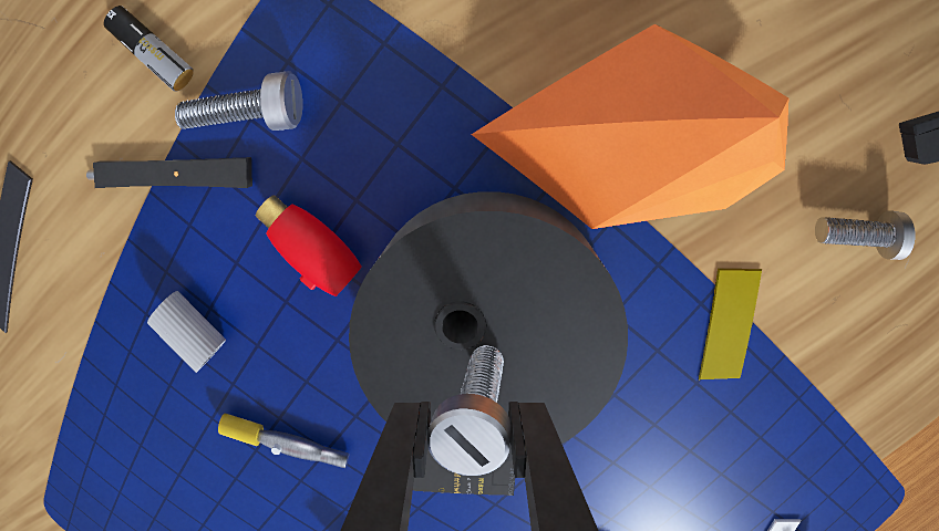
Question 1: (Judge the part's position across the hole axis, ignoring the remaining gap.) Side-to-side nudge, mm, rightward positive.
-8.6 mm
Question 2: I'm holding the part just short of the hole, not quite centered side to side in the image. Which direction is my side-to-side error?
Rightward.
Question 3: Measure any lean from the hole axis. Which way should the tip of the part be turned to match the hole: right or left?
Left
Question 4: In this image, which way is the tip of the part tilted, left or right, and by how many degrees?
Right, 5 degrees
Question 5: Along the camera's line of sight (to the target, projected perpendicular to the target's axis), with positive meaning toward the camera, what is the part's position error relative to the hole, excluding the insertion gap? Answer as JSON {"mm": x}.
{"mm": -9.6}
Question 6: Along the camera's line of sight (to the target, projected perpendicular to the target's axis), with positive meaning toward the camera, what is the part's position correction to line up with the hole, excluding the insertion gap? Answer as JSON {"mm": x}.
{"mm": 9.6}
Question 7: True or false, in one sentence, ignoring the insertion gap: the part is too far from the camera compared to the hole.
True, it is too far from the camera.
